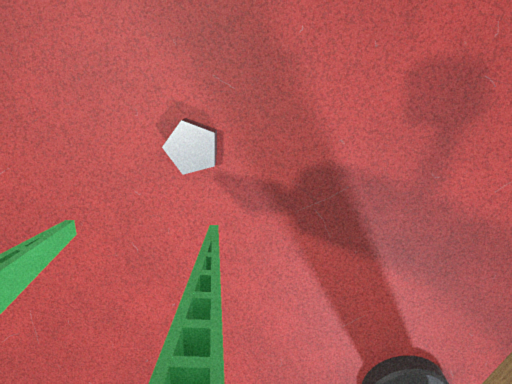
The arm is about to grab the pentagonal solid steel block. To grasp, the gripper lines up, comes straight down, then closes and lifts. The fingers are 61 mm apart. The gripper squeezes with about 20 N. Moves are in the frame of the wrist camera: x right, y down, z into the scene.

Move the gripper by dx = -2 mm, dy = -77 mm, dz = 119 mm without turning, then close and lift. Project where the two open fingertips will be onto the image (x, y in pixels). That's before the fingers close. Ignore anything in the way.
[151, 116] and [227, 118]

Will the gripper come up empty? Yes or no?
Yes

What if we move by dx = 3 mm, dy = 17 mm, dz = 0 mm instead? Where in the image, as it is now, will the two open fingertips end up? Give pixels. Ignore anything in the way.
[82, 265] and [216, 270]

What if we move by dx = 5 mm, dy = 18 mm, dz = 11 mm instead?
[96, 263] and [222, 267]

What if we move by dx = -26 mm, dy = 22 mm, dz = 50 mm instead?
[77, 256] and [178, 259]

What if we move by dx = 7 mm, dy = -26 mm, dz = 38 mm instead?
[122, 173] and [230, 177]

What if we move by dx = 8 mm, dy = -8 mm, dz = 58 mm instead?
[137, 205] and [235, 209]

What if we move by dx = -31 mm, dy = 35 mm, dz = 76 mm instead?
[87, 267] and [178, 270]

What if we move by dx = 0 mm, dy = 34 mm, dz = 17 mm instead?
[92, 292] and [214, 296]

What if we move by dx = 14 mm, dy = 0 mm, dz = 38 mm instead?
[136, 220] and [244, 224]
